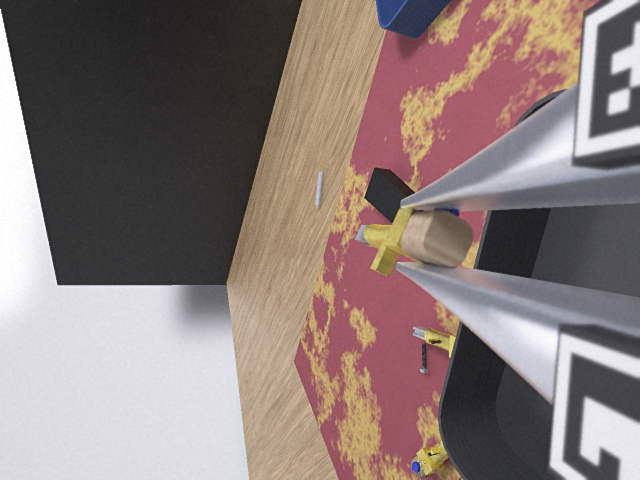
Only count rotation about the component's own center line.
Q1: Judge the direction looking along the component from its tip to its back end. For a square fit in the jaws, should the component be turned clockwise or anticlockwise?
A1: Clockwise

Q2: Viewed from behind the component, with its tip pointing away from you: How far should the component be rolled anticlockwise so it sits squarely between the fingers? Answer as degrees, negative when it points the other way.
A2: 22
